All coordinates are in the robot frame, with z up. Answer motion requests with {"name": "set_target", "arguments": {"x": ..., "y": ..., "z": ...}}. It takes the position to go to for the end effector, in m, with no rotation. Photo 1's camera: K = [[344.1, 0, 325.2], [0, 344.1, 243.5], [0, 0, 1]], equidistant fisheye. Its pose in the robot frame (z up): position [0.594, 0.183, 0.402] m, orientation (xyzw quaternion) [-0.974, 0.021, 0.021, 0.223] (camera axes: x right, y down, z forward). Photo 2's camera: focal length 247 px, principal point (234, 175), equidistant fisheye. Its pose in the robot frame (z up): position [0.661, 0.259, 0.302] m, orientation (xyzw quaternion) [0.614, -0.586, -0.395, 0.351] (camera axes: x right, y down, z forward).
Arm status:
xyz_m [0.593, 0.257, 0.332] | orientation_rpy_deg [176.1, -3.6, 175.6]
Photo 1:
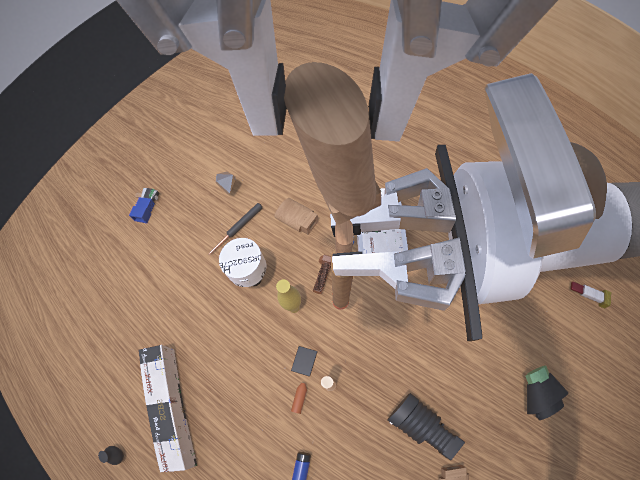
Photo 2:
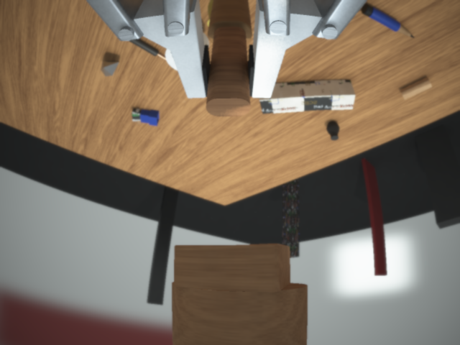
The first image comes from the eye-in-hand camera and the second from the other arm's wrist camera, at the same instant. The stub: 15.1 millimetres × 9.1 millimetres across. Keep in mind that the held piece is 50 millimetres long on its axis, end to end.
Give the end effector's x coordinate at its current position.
0.593
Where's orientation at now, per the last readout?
[176.1, -3.6, 175.6]
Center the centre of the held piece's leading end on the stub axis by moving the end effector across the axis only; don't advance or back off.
{"name": "set_target", "arguments": {"x": 0.593, "y": 0.259, "z": 0.332}}
